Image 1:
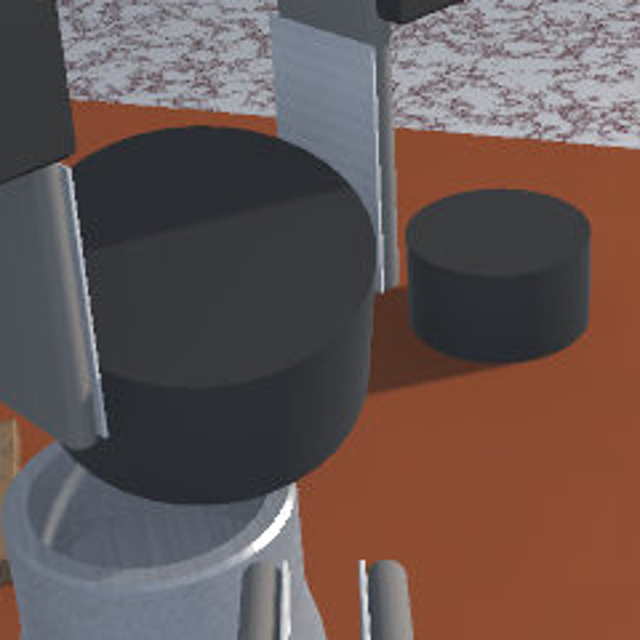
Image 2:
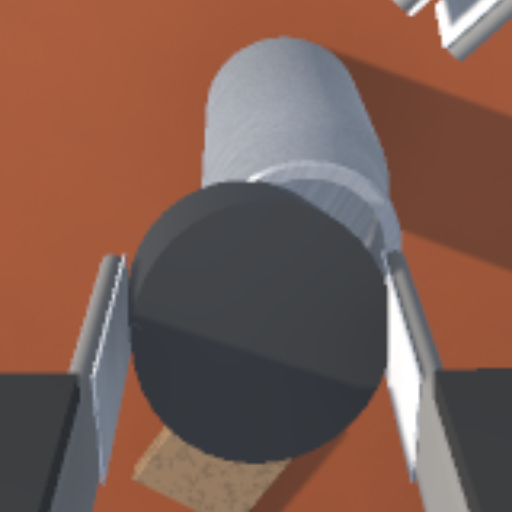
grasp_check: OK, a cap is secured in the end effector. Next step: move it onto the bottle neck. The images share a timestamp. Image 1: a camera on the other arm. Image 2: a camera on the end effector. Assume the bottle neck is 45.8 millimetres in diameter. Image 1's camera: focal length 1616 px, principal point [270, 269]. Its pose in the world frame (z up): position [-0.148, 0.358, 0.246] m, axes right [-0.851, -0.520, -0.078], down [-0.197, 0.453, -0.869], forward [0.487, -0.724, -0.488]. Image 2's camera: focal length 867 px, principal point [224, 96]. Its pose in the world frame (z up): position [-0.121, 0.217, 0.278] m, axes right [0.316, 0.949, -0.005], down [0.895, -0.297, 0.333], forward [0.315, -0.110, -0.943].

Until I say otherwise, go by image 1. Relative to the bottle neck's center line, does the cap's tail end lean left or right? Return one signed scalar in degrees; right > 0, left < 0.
2
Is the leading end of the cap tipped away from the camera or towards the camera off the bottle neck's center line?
away
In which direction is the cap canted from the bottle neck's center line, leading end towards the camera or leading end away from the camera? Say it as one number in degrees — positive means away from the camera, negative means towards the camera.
19
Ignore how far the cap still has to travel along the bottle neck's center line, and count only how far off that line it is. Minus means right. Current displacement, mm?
-11 mm
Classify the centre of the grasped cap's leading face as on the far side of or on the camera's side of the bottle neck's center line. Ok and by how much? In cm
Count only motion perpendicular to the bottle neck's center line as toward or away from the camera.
far side, 1.2 cm
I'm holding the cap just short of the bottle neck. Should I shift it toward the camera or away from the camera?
I should shift it toward the camera.
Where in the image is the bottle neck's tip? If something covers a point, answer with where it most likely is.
[148, 489]
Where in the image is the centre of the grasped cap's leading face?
[203, 369]
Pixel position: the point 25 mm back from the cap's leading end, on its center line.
[198, 261]
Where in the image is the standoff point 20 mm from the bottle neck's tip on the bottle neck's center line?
[132, 381]
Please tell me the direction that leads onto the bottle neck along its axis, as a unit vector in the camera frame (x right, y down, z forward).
[0.08, 0.87, 0.49]
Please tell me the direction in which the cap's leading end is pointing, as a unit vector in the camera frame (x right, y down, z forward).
[0.00, 0.67, 0.74]
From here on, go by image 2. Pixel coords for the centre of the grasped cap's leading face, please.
[241, 293]
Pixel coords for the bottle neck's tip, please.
[306, 250]
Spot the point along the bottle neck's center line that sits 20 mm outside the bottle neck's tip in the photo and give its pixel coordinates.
[314, 296]
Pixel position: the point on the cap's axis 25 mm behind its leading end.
[261, 327]
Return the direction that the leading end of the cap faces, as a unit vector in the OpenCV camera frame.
[-0.14, -0.05, 0.99]
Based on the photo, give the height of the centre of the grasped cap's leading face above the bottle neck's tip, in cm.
1.3 cm
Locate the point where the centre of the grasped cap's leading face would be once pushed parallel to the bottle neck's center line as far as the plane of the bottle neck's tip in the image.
[240, 263]
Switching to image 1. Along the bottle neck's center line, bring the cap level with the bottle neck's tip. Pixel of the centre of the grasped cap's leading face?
[211, 437]
